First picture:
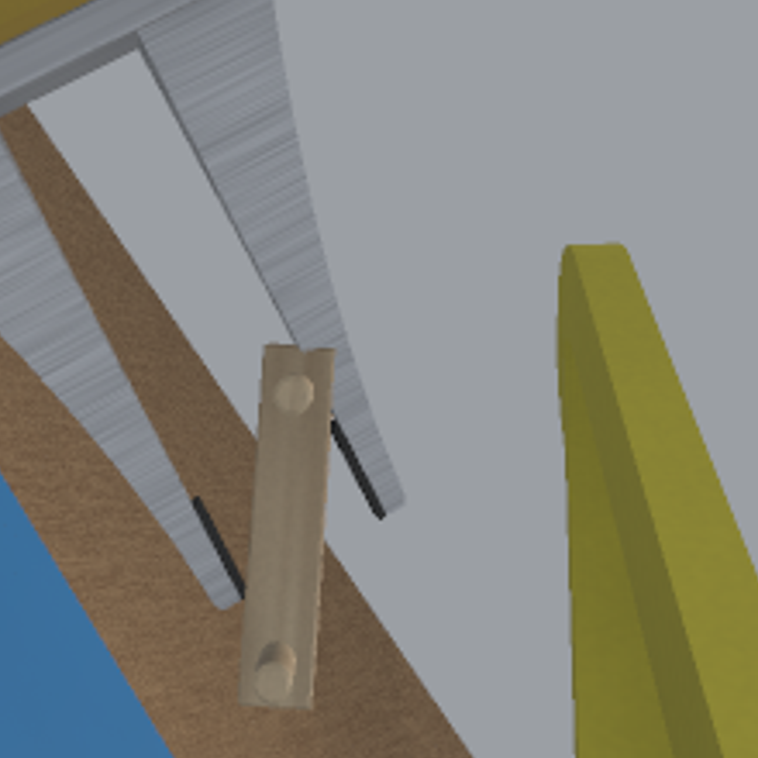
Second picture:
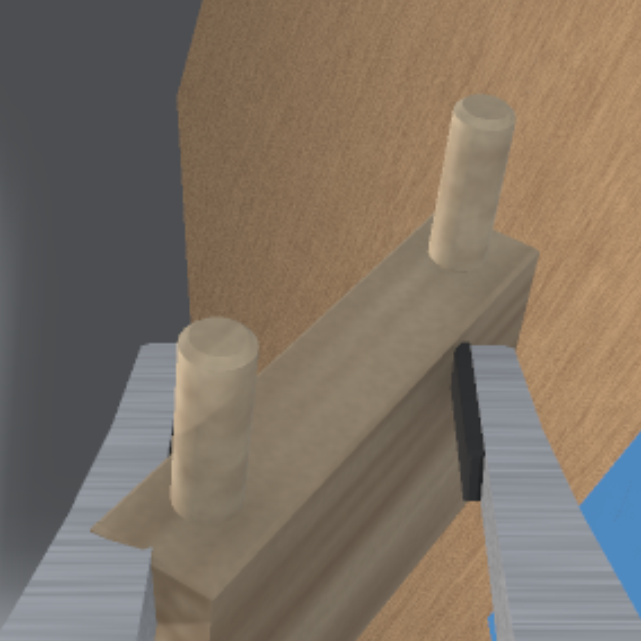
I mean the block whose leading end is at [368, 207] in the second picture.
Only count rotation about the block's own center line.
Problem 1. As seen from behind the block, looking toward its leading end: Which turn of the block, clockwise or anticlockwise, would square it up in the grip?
clockwise
